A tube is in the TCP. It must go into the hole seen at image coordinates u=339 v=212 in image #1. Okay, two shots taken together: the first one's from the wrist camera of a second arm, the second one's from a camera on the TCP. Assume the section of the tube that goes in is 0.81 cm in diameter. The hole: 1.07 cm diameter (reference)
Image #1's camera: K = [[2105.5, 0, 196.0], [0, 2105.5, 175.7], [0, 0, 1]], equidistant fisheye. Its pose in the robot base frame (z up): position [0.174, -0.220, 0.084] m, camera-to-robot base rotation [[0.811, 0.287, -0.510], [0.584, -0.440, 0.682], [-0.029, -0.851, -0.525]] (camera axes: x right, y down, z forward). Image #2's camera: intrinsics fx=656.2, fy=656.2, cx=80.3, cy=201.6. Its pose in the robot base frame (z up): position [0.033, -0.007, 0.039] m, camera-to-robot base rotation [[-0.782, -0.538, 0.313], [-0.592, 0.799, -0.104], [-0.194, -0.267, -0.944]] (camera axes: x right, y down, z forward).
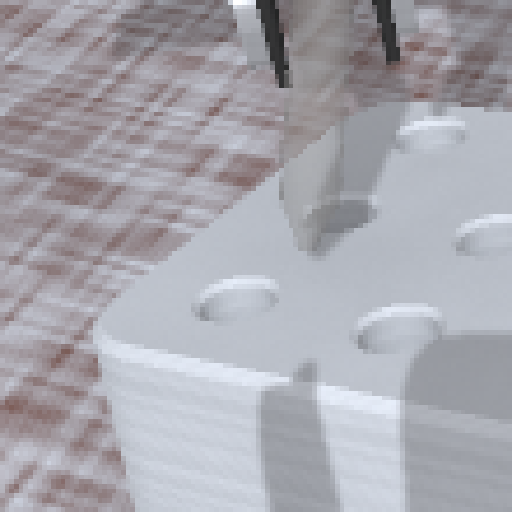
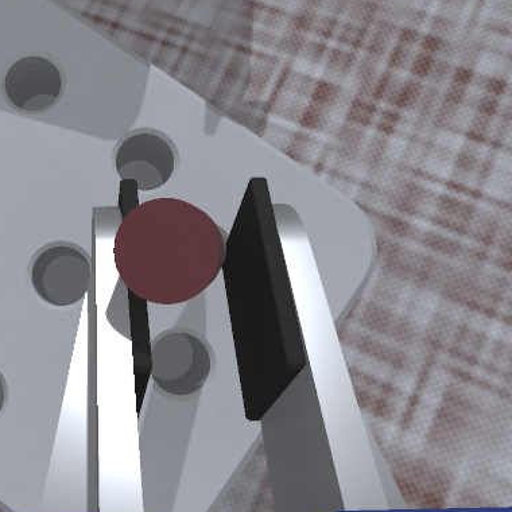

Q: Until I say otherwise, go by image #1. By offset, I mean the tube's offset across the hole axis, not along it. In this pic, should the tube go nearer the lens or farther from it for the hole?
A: Farther
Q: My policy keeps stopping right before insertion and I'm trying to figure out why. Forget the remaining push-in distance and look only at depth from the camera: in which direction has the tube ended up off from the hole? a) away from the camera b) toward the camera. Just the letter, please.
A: b
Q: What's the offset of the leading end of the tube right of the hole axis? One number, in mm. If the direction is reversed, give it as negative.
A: -5
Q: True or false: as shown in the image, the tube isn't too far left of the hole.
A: False
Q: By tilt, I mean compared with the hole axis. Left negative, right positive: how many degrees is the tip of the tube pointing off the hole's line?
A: -13°
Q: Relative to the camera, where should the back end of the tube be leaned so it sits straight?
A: Toward the camera
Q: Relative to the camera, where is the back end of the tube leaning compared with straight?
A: Away from the camera
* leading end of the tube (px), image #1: (306, 249)
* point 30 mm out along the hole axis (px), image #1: (303, 18)
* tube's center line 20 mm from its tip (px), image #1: (315, 106)
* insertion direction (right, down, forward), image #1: [0.19, 0.89, 0.41]
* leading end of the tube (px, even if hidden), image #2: (209, 247)
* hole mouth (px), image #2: (180, 364)
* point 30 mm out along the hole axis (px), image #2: (207, 385)
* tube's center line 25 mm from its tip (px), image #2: (195, 248)
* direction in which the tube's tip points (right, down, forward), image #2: [0.26, 0.06, 0.96]
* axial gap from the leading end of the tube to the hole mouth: 5 mm
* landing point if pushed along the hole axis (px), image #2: (204, 249)
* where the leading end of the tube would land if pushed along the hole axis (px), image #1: (312, 282)
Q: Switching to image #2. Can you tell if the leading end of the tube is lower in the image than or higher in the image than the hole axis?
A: higher
